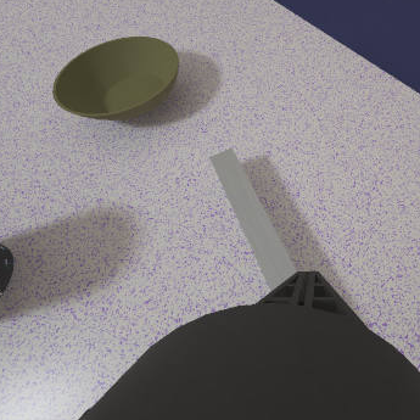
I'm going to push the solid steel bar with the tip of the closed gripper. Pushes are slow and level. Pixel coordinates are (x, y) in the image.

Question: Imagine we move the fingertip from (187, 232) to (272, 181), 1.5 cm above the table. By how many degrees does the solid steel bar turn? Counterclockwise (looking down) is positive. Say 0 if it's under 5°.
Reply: -26
